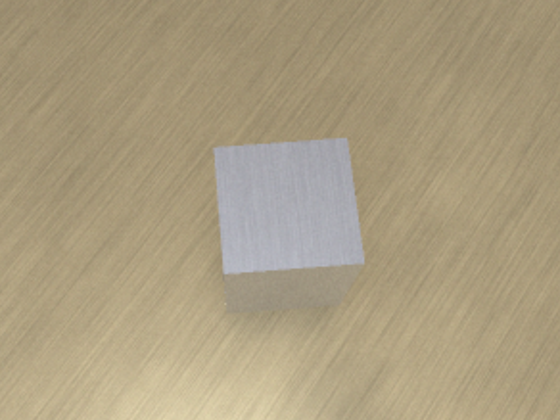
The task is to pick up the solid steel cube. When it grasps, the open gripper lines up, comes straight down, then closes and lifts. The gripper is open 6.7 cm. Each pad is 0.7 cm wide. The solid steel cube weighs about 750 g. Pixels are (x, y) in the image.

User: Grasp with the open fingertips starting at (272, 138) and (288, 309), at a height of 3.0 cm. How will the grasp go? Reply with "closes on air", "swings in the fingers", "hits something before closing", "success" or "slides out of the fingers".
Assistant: success
